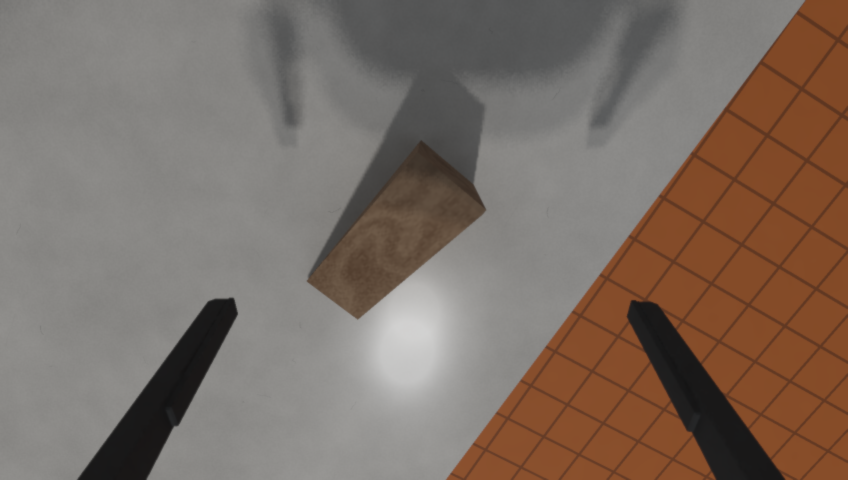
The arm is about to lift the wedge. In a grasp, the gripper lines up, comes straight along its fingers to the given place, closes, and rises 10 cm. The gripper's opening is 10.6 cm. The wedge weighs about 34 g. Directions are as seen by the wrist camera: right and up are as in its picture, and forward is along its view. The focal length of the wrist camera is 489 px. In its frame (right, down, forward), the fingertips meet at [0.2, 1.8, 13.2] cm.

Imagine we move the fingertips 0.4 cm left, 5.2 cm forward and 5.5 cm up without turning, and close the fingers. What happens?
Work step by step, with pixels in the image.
Open fingertips: [279, 141] and [560, 141]
Their height above the table: 1.0 cm
Way in: clear.
The fingers overlap it by 4.1 cm from their tips.
They meet a corner or a slope.
That's too steep for friction to hold.
Answer: It slips out as the fingers close.

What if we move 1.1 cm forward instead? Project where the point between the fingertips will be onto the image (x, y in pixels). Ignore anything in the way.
[430, 301]

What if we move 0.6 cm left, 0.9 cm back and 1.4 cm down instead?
[409, 368]

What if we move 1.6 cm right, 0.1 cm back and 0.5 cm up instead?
[489, 287]

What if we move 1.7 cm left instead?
[370, 306]

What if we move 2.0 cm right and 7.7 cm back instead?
[618, 398]

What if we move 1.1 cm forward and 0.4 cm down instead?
[430, 315]

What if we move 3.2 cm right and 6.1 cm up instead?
[550, 82]
